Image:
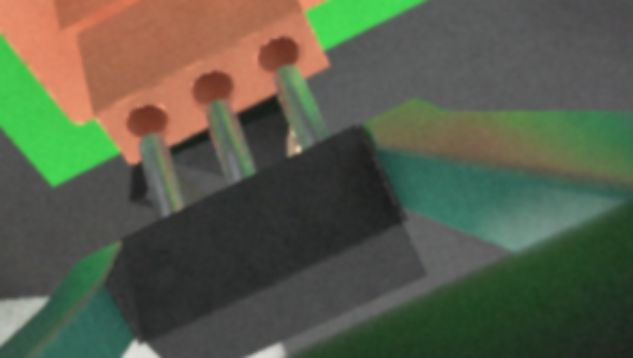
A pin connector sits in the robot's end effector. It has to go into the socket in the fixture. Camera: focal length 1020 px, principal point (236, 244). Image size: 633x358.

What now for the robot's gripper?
It's lined up and straight, so slide it straight in.
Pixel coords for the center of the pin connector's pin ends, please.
(218, 111)
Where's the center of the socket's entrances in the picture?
(213, 91)
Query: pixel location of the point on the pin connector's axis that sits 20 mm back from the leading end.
(249, 199)
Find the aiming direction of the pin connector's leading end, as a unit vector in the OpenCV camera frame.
[-0.24, -0.73, 0.64]
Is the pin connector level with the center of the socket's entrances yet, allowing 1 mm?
no
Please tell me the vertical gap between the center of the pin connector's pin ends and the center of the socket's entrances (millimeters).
4.6
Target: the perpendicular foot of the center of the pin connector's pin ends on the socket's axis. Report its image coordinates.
(219, 109)
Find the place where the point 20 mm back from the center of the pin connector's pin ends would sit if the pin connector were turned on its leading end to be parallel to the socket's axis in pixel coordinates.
(248, 197)
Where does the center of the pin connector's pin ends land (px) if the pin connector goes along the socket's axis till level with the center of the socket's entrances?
(212, 92)
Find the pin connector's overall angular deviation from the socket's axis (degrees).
1
